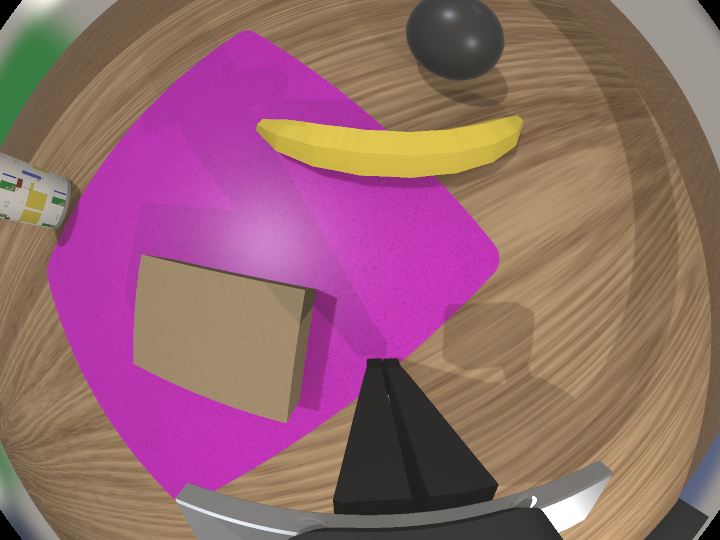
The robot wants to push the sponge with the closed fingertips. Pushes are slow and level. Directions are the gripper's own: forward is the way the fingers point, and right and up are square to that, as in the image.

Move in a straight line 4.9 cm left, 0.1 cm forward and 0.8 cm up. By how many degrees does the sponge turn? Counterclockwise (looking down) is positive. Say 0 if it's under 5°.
0
